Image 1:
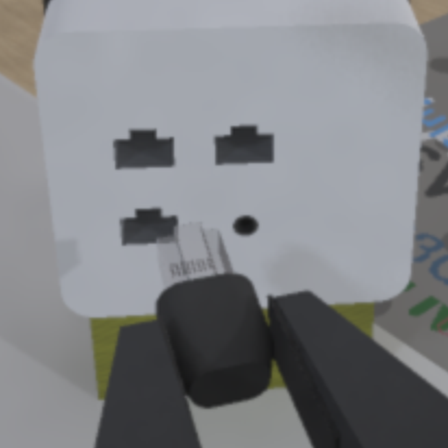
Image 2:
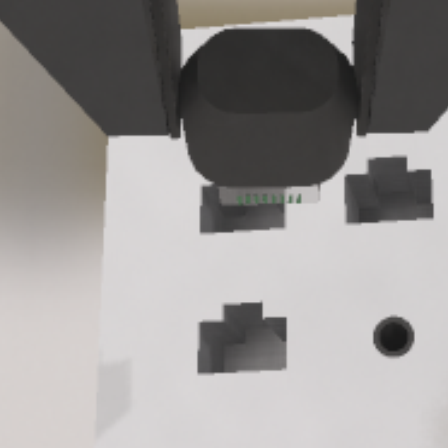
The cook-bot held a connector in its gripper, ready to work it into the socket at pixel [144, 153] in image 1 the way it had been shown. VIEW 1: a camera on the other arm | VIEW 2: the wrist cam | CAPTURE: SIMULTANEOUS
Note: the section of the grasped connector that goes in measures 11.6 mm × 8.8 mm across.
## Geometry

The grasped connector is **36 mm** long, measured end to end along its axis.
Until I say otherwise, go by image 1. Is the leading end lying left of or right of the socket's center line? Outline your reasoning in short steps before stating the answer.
Leading end at (188, 245), socket at (144, 153)
Gap along the axis ≈ 24.9 mm
Pushed straight in, it lands at (187, 172)
Its miss has a component of 44.2 px right
Scale that way ≈ 4.9 px/mm
Offset = 44.2 / 4.9 = 9.0 mm
=> right

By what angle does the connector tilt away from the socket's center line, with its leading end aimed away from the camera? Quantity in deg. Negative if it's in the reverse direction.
-2

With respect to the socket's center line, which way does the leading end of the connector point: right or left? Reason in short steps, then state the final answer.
Leading end at (188, 245)
30 mm back along its center line: (223, 361)
If it were straight, that would be at (188, 358)
The difference has a component of 35.6 px right
At about 6.12 px/mm, that's 35.6 / 6.12 = 5.8 mm
Its rear end leans asin(5.8 / 30) = 11° that way, so its leading end points left
=> left

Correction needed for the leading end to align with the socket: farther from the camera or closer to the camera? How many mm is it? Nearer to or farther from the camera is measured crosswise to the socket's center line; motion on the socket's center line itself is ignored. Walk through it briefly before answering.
Image 1: leading end at (188, 245), socket at (144, 153)
Image 2: leading end at (269, 177), socket at (242, 206)
Let g be the gap along the axis, d the offset away from image 1's camera, and s the offset to the right in image 1
s ≈ 9.0 mm
In image 1 it looks 16.9 mm out along the axis: 0.54 g + 0.84 d - 0.03 s = 16.9
In image 2 it looks 1.0 mm out along the axis: 0.37 g - 0.74 d - 0.56 s = 1.0
Solving: g = 25.0 mm, d = 4.4 mm
=> 4.4 mm closer

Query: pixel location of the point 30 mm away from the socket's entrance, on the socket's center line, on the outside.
(138, 243)

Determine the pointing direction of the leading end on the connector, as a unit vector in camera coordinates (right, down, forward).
[-0.30, -0.51, 0.81]

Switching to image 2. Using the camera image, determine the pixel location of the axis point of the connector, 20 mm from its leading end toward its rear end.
(268, 123)

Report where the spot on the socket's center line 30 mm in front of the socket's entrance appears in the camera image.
(188, 128)

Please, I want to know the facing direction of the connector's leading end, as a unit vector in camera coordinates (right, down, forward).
[-0.06, 0.32, 0.95]

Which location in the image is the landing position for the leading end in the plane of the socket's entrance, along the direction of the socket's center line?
(304, 237)
